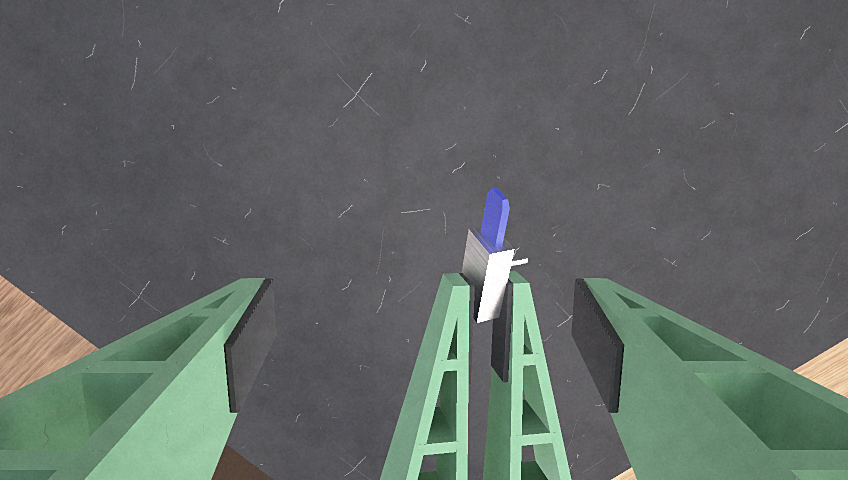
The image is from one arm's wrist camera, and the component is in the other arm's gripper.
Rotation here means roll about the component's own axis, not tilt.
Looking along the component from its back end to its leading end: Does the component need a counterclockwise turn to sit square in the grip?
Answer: Yes
